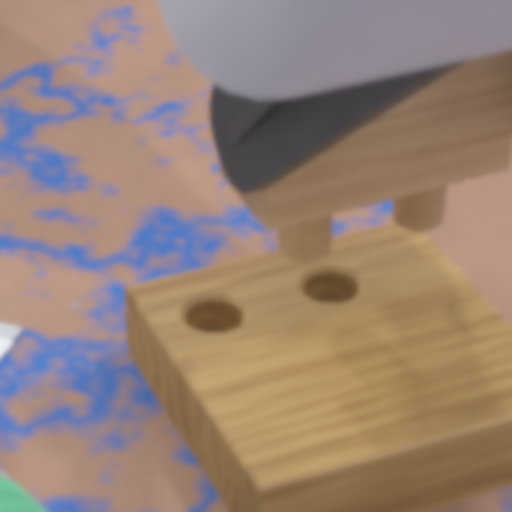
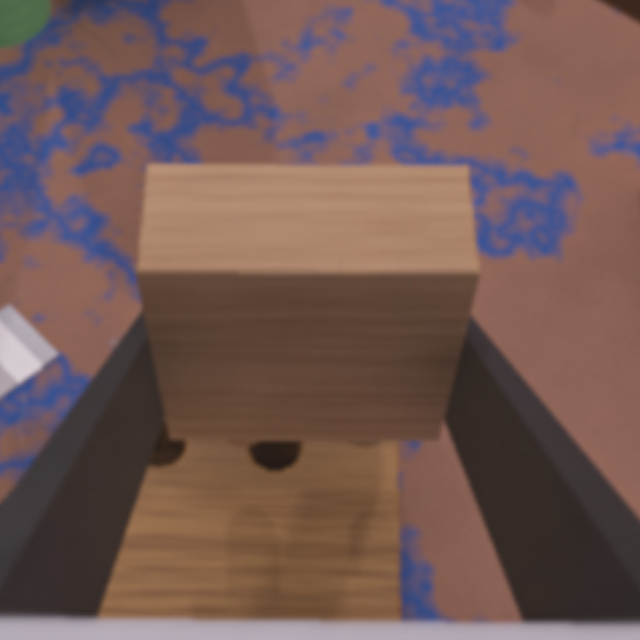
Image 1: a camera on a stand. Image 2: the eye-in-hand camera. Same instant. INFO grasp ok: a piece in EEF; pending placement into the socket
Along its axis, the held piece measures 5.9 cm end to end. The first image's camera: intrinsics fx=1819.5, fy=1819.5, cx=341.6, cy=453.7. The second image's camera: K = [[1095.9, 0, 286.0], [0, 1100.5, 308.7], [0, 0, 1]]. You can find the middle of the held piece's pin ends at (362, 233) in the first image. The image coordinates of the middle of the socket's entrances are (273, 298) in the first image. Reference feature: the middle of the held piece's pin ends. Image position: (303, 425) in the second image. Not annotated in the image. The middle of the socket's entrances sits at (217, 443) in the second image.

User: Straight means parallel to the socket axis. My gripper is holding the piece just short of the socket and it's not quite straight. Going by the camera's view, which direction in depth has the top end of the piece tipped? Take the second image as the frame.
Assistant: Toward the camera

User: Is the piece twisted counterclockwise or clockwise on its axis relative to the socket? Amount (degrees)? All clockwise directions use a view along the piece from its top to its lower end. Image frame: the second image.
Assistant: counterclockwise, 1 degree

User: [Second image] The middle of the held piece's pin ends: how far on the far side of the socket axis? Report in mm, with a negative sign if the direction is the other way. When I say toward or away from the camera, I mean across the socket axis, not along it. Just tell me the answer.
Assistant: -2
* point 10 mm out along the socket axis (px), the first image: (273, 247)
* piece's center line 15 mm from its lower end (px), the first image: (366, 155)
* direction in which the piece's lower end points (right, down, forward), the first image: [-0.04, 0.75, 0.66]
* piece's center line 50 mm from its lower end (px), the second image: (306, 257)
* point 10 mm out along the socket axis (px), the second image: (214, 416)
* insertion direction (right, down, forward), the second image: [0.00, 0.57, 0.82]
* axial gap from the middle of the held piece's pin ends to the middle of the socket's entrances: 9 mm
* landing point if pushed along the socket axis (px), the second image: (302, 449)
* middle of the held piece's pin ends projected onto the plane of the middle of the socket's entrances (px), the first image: (360, 279)
